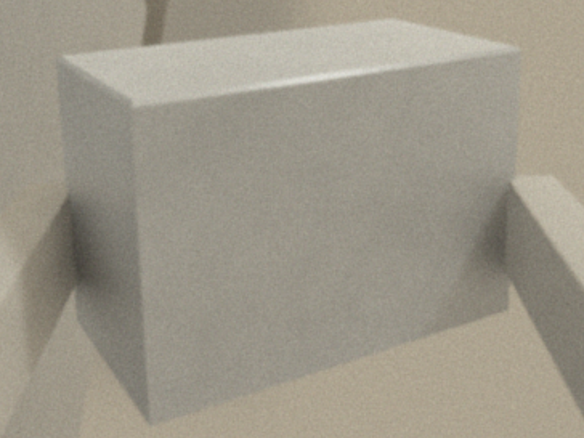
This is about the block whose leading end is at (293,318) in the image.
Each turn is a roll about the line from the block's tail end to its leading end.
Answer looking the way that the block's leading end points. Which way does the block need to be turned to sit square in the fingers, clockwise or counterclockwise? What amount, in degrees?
29° clockwise
